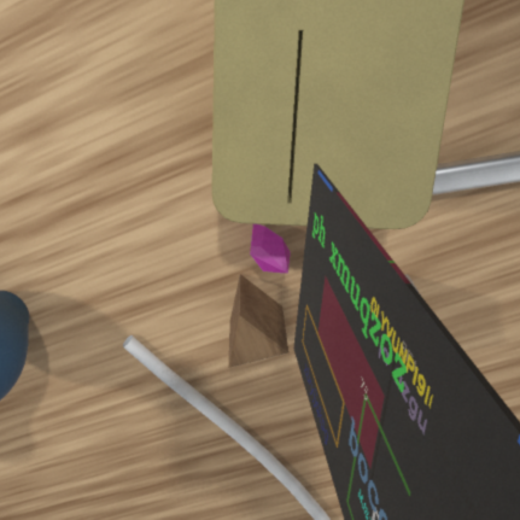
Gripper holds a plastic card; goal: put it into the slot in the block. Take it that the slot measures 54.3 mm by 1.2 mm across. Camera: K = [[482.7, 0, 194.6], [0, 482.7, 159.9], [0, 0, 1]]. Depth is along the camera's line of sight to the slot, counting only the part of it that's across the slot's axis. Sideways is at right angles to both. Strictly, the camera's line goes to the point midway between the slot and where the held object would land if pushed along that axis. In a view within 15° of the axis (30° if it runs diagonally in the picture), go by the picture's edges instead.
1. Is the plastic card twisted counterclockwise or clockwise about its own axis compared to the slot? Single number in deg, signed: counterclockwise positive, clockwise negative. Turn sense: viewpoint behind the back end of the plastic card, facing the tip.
-1
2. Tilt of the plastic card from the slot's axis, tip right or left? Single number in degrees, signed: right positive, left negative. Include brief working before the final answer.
Tip at [304, 261]
50 mm back along its center line: [373, 420]
If it were straight, that would be at [343, 418]
The difference has a component of 28.6 px right
At about 6.32 px/mm, that's 28.6 / 6.32 = 4.5 mm
Its back end leans asin(4.5 / 50) = 5° that way, so its tip points left
Answer: -5
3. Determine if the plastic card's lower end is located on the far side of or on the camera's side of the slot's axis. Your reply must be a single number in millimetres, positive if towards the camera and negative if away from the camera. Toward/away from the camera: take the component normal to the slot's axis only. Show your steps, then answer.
Tip at [304, 261], slot at [295, 121]
Gap along the axis ≈ 33.3 mm
Pushed straight in, it lands at [291, 210]
Its miss has a component of 83.5 px away from the camera
Scale that way ≈ 2.99 px/mm
Offset = 83.5 / 2.99 = 27.9 mm
Answer: -27.9
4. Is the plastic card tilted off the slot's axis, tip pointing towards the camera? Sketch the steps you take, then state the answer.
Tip at [304, 261]
50 mm back along its center line: [373, 420]
If it were straight, that would be at [343, 418]
The difference has a component of 9.6 px away from the camera
At about 5.0 px/mm, that's 9.6 / 5.0 = 1.9 mm
Its back end leans asin(1.9 / 50) = 2° that way, so its tip points towards the camera
Answer: Yes
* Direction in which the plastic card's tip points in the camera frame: [-0.01, -0.31, 0.95]
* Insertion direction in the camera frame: [0.09, -0.31, 0.95]
